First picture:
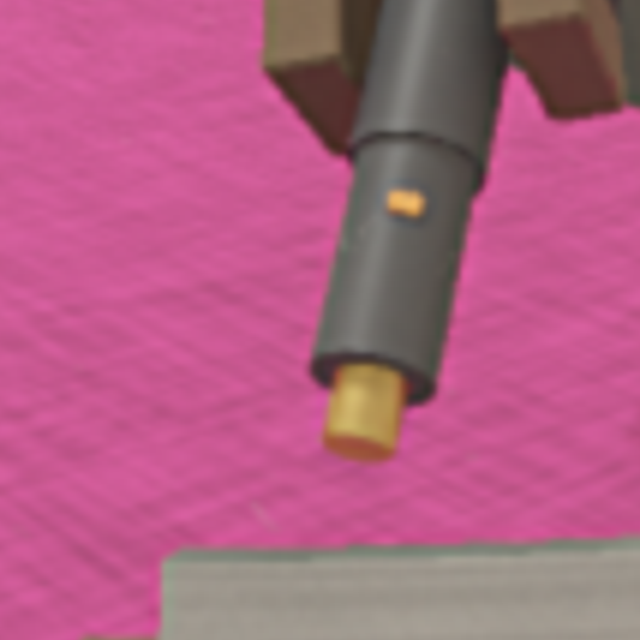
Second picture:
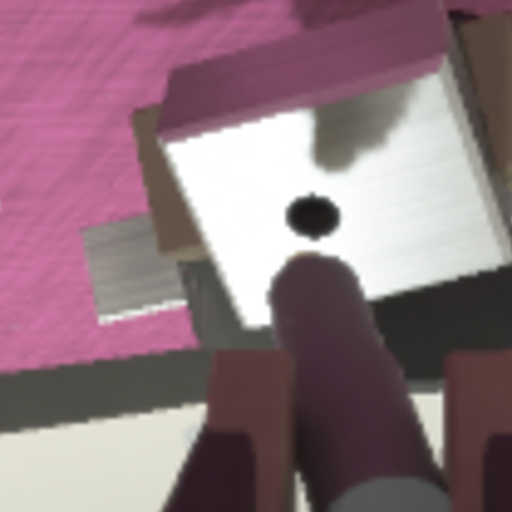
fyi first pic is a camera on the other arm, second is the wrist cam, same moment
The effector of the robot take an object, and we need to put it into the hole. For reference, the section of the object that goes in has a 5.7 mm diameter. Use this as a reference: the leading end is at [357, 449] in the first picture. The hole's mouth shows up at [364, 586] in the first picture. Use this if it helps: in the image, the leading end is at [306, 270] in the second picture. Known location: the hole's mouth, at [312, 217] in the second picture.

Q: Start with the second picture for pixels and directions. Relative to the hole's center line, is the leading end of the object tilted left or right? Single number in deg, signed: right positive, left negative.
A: -10
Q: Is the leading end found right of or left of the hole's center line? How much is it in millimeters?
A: Left, 0.3 mm
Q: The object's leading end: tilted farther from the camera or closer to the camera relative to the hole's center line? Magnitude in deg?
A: Farther, 10°
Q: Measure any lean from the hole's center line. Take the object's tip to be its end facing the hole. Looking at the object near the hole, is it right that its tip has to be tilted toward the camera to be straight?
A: Yes
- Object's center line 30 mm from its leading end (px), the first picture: [429, 112]
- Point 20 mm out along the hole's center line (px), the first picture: [357, 328]
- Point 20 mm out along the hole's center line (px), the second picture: [305, 327]
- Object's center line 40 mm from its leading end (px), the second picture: [372, 483]
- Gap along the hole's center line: 10.5 mm
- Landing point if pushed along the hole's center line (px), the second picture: [309, 215]
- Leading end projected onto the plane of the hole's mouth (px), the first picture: [361, 587]
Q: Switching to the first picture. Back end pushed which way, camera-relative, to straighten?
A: Toward the camera.
